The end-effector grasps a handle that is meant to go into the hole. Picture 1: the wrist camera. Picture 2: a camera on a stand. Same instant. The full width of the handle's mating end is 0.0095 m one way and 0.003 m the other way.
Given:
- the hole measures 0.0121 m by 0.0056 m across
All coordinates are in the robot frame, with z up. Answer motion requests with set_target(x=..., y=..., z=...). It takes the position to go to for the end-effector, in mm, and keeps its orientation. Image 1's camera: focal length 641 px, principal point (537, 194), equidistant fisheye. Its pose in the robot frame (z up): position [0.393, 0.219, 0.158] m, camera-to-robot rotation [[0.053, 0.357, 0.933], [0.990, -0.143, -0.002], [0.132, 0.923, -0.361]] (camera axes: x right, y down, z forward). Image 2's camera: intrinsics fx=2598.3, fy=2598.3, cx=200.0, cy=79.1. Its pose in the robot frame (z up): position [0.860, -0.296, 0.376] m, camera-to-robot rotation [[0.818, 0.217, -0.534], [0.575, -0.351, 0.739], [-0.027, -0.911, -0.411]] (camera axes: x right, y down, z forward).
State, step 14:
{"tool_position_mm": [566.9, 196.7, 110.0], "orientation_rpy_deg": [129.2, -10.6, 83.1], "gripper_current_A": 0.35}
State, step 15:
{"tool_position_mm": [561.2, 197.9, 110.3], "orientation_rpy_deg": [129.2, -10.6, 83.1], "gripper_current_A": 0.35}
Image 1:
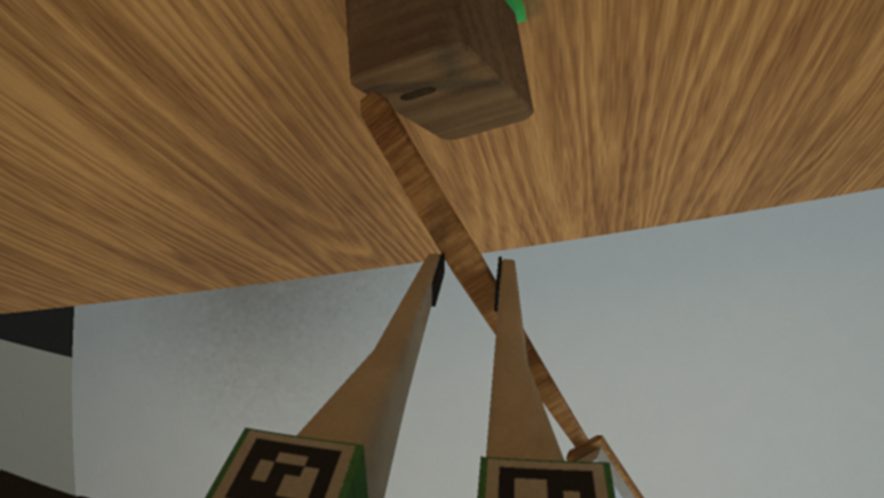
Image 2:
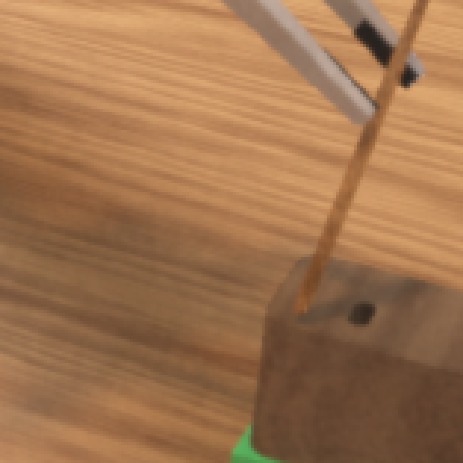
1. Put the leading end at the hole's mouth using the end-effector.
set_target(x=571.0, y=211.1, z=106.3)

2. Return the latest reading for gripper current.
0.35 A

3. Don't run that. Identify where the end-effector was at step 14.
[566.9, 196.7, 110.0]
